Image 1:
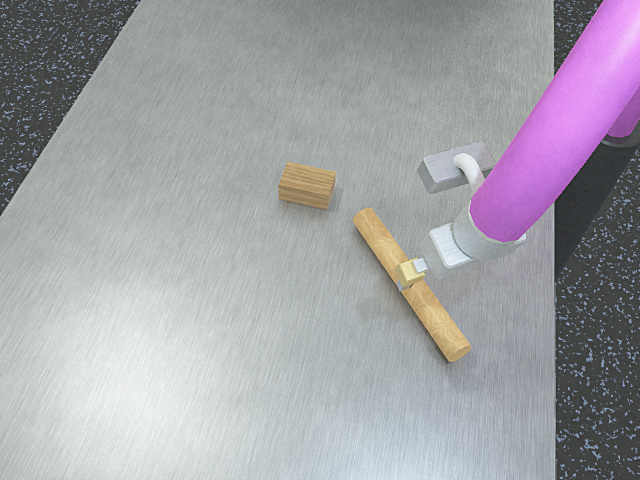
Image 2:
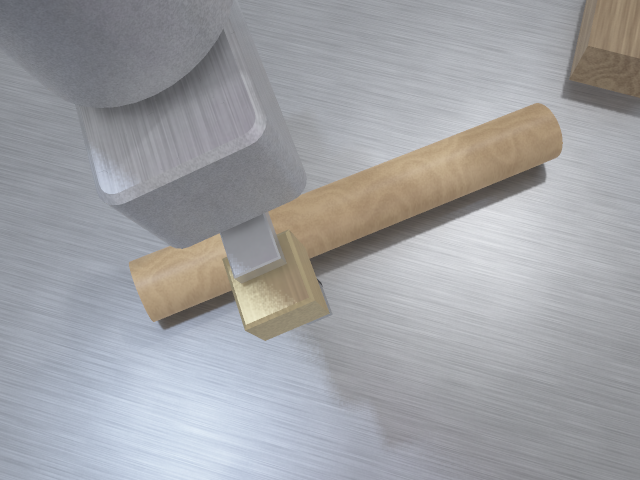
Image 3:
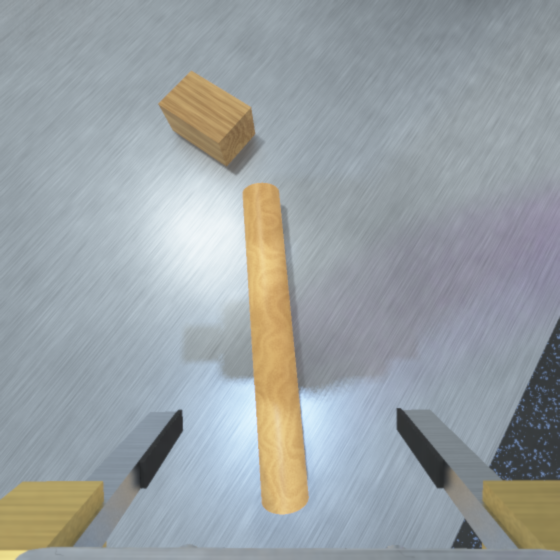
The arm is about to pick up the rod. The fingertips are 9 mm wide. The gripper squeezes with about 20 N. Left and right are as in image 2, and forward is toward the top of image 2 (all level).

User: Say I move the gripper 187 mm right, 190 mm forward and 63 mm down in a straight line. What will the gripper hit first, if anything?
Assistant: The wooden block
